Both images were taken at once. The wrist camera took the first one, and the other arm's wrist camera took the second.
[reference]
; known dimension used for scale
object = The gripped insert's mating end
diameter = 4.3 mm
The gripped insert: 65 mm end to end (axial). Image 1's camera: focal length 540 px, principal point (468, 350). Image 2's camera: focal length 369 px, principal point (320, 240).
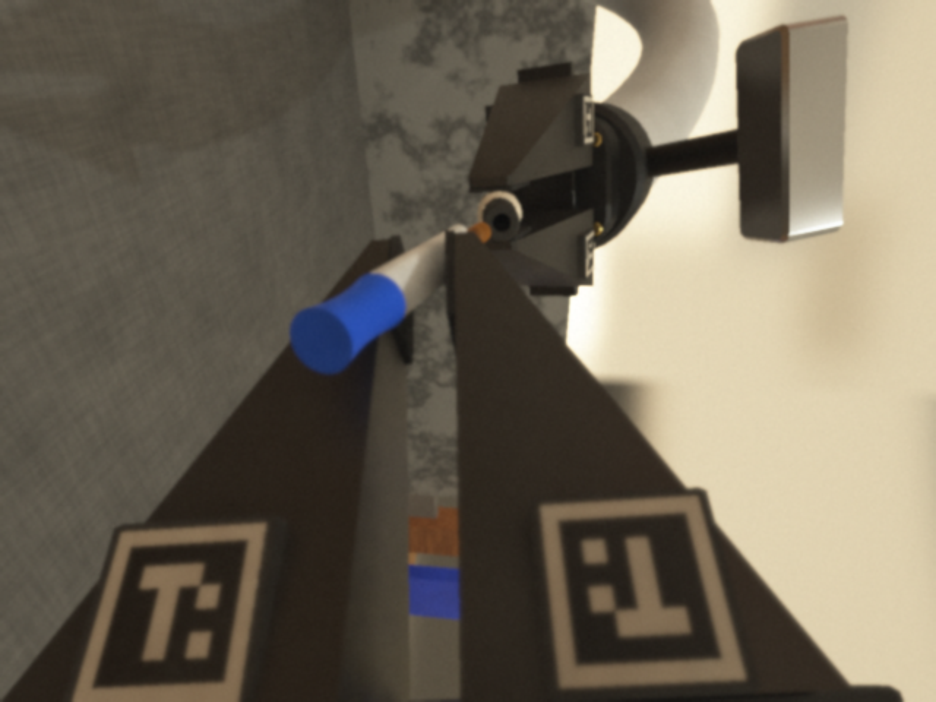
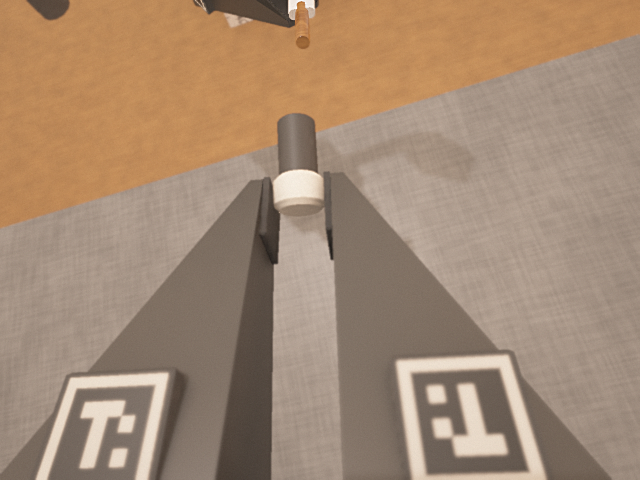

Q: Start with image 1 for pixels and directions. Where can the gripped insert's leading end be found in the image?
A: (481, 231)

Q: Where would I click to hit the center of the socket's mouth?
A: (501, 222)

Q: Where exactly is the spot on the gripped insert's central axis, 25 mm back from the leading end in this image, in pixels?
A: (441, 258)

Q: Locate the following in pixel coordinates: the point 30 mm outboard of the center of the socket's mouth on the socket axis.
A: (506, 242)

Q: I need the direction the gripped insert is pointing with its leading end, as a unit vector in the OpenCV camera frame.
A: [0.30, -0.38, 0.87]

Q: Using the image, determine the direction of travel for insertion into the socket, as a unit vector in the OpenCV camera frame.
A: [0.02, -0.36, 0.93]

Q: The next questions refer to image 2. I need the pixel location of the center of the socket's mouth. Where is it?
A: (296, 122)

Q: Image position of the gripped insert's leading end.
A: (302, 42)

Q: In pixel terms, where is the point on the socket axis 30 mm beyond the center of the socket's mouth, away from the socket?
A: (291, 25)

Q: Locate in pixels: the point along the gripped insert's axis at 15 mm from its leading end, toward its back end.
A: (301, 12)

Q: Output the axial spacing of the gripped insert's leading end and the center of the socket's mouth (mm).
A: 28.3

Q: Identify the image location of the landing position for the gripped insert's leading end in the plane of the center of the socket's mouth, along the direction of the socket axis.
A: (307, 131)

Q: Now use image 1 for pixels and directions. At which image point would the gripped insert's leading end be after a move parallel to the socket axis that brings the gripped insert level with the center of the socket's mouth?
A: (481, 214)

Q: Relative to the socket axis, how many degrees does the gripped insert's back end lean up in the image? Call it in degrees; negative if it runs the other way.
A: -2.2

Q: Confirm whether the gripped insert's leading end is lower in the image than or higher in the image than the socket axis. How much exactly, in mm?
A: 2.0 mm higher

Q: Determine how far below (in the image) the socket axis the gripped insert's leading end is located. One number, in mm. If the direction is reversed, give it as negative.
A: -2.0

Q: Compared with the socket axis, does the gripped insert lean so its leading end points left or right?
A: Right
